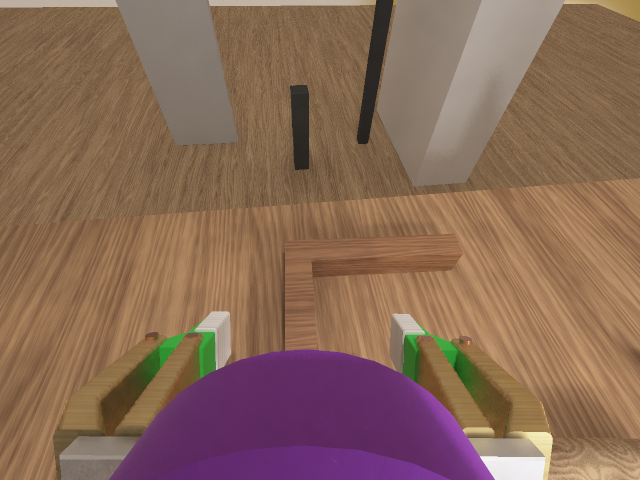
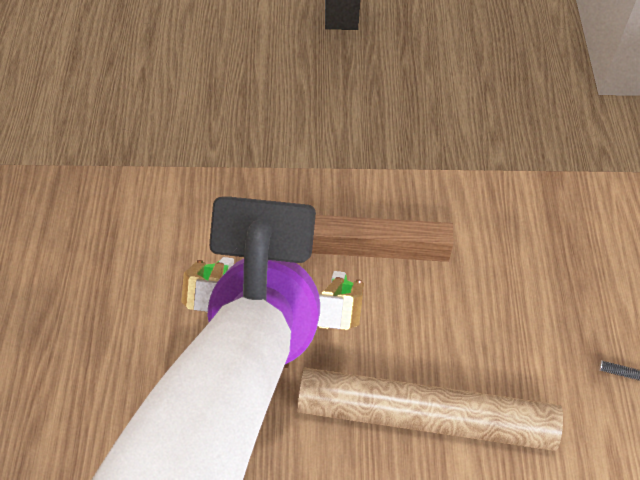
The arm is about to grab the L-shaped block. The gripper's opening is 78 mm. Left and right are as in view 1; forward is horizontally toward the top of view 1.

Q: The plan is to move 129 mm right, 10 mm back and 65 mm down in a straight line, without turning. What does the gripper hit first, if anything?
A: Nothing
